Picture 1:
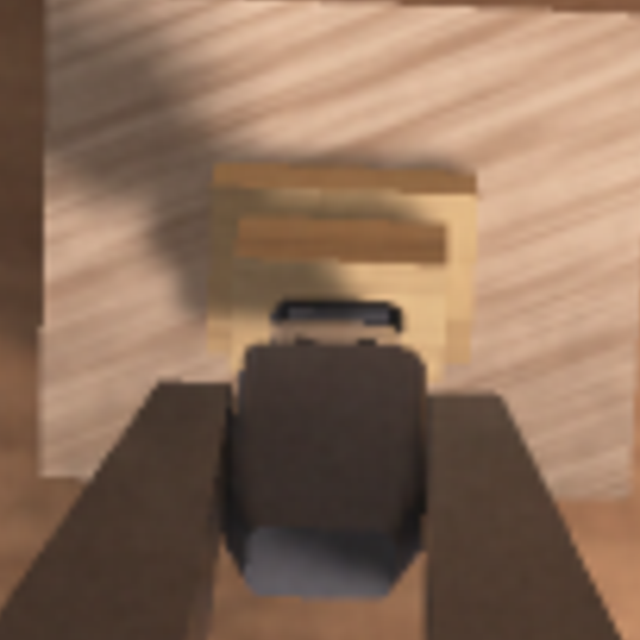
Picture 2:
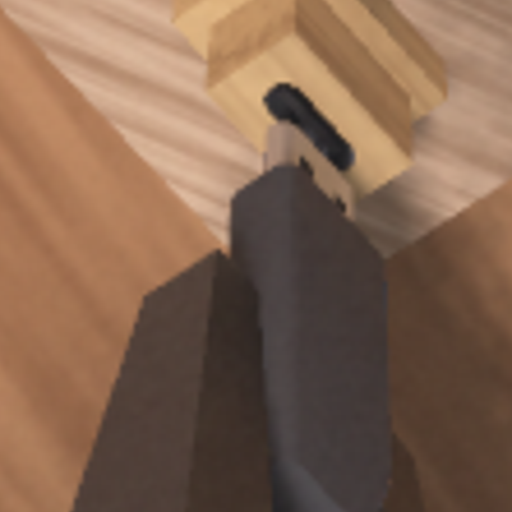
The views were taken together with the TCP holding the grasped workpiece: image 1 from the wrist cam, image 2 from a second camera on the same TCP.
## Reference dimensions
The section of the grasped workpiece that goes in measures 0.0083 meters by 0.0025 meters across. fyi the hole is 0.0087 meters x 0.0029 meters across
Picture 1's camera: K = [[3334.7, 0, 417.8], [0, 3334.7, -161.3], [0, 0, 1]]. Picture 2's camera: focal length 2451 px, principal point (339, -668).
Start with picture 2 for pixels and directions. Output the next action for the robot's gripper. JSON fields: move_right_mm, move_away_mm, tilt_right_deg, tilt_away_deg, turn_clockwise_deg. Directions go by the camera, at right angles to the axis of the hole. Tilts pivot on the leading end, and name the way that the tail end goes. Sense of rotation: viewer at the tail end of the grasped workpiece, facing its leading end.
{"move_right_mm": 0.0, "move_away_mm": -0.1, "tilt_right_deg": 0, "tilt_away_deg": 0, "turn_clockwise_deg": 0}

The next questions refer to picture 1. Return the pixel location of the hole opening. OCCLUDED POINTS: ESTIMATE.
(338, 320)

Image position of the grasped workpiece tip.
(336, 340)

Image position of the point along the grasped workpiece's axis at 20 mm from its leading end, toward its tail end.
(326, 472)

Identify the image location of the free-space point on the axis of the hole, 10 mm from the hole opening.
(333, 380)

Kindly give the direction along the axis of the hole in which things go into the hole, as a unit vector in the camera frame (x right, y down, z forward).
[0.00, -0.23, 0.97]

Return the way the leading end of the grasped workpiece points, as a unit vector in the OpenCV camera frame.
[0.00, -0.23, 0.97]

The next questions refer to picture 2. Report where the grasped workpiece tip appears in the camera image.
(309, 162)

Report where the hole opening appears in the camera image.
(309, 128)

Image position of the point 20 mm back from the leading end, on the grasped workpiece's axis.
(306, 368)

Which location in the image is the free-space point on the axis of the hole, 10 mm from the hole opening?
(309, 221)

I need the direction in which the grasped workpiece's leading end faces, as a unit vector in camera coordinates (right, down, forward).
[-0.01, -0.31, 0.95]

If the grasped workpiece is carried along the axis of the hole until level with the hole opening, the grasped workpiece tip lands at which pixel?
(309, 129)

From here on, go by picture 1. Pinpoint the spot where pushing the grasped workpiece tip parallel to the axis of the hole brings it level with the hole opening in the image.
(337, 318)
